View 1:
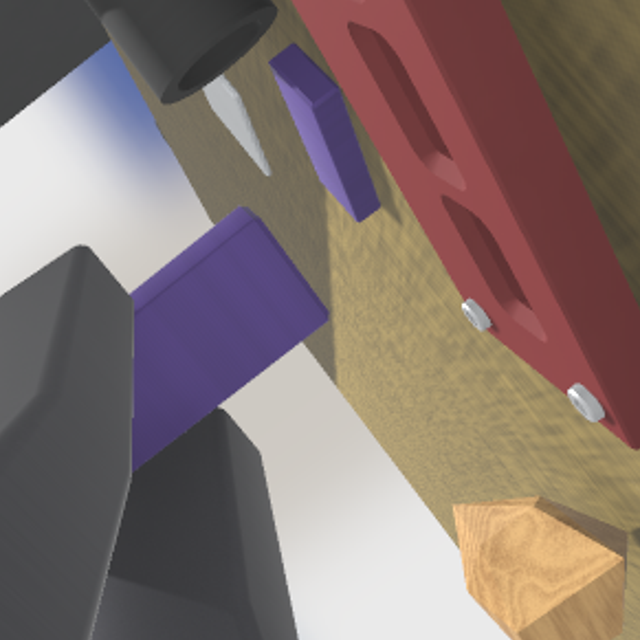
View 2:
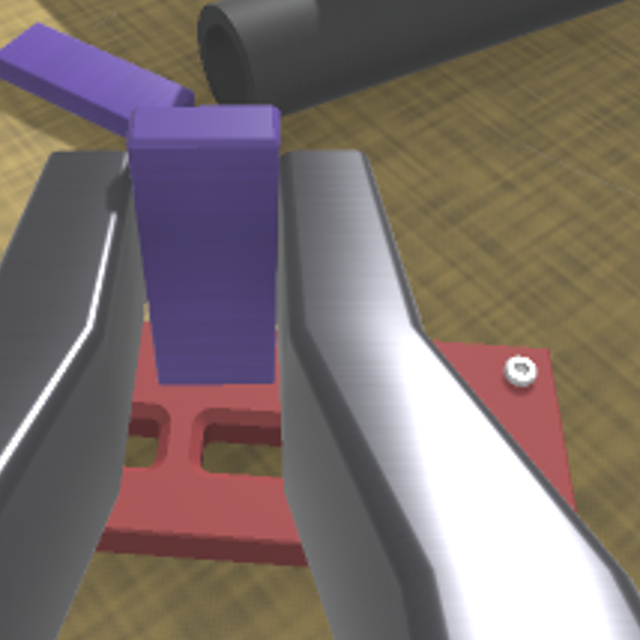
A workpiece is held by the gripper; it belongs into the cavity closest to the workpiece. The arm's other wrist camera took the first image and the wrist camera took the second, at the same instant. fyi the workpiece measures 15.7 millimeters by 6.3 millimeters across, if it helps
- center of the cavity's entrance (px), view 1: [406, 107]
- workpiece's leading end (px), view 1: [289, 260]
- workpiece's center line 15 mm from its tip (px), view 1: [184, 342]
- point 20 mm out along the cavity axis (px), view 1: [256, 221]
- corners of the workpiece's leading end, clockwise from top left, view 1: [248, 206], [261, 219], [329, 312], [314, 297]
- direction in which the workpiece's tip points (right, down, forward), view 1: [0.78, -0.61, -0.11]
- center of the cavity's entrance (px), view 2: [260, 445]
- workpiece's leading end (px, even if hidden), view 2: [216, 367]
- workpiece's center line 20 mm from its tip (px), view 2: [211, 275]
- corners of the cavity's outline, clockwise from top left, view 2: [204, 416], [320, 424], [319, 474], [198, 466]
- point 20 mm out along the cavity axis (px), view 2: [264, 369]
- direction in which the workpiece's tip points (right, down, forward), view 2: [0.01, 0.69, 0.72]
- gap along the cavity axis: 19.4 mm
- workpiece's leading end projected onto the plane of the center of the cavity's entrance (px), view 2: [217, 441]
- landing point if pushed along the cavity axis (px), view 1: [431, 154]
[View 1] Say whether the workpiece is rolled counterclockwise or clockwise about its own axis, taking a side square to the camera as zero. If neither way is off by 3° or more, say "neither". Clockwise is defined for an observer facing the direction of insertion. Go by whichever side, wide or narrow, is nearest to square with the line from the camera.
clockwise
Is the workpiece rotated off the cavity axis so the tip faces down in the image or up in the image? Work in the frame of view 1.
up
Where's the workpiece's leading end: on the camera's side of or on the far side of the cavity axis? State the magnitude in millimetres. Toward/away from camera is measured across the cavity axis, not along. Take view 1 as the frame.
3.2 mm to the far side
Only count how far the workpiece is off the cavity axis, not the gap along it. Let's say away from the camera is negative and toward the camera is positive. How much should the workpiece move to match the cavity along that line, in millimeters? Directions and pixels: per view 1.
+3.2 mm
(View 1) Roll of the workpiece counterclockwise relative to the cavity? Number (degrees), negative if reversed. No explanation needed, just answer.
4
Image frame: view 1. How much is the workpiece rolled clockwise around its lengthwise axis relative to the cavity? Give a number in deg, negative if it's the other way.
-4
